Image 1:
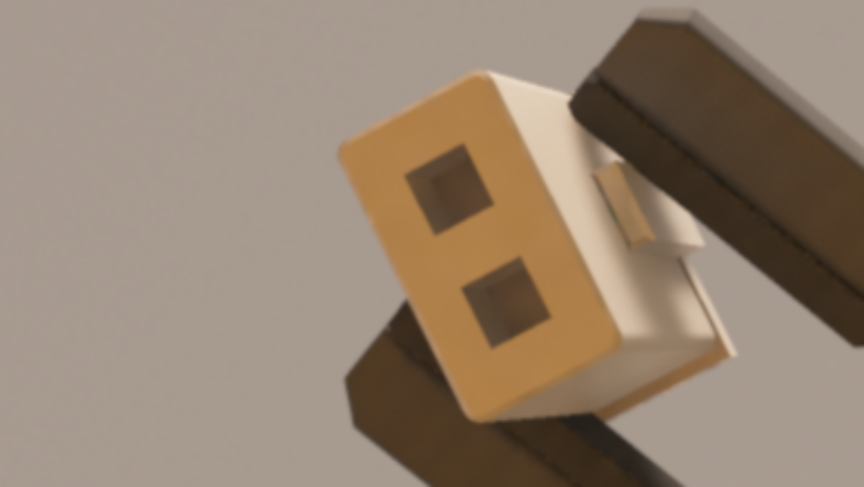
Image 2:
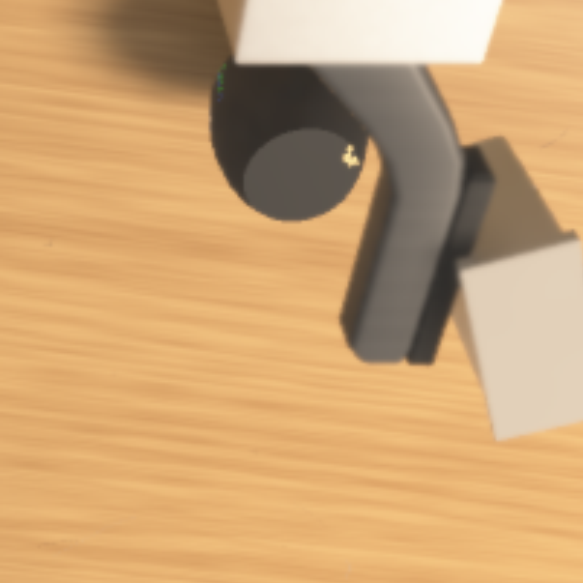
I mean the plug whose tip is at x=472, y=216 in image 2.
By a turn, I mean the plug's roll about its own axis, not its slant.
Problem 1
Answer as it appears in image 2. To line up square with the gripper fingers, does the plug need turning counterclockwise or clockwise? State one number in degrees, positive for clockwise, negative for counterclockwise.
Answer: +21
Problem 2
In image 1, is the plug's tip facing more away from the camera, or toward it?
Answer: Toward
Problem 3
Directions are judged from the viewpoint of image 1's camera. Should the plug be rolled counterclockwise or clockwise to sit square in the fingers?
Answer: Counterclockwise
